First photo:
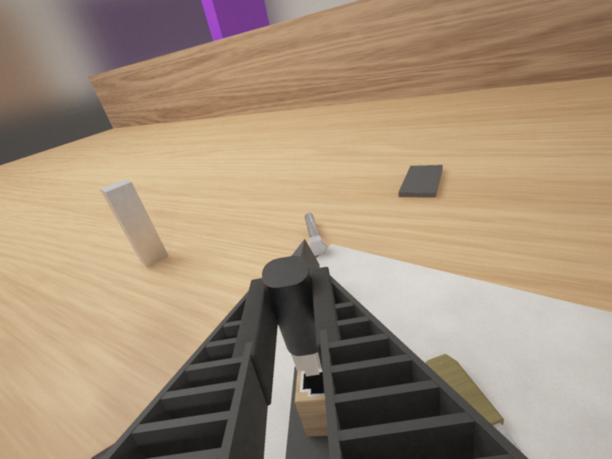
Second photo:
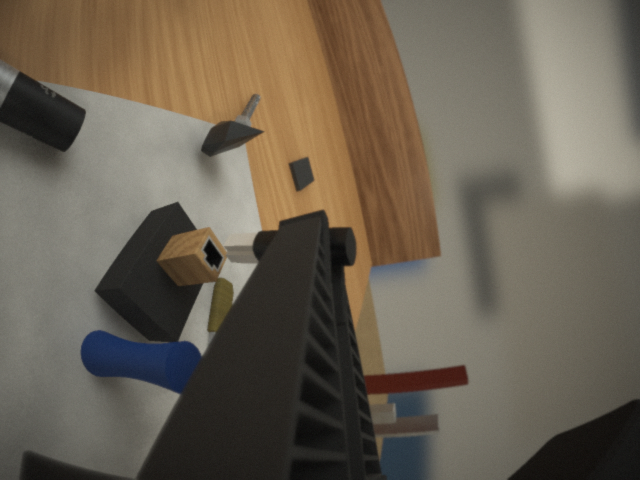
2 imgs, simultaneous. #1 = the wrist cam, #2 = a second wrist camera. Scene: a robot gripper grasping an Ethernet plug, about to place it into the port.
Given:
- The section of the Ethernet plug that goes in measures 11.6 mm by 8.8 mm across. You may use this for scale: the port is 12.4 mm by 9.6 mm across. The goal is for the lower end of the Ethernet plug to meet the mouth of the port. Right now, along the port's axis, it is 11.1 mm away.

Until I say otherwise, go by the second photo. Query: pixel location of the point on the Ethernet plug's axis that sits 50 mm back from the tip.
(346, 246)
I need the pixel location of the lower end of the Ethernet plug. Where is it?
(232, 248)
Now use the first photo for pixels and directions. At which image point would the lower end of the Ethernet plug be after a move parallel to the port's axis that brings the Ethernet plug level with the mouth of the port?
(316, 379)
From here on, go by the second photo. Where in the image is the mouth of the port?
(213, 254)
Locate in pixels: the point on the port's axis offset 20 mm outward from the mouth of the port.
(250, 247)
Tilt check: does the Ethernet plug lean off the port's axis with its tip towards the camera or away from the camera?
Away
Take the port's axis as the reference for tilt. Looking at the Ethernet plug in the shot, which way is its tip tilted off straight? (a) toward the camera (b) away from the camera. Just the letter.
b
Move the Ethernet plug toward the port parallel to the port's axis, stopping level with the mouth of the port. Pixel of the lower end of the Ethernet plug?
(213, 252)
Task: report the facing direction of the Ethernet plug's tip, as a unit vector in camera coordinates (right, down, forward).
[-0.92, 0.02, 0.39]
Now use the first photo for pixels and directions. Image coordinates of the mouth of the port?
(317, 380)
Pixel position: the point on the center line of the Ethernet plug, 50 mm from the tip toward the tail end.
(286, 275)
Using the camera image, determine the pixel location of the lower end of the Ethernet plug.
(311, 361)
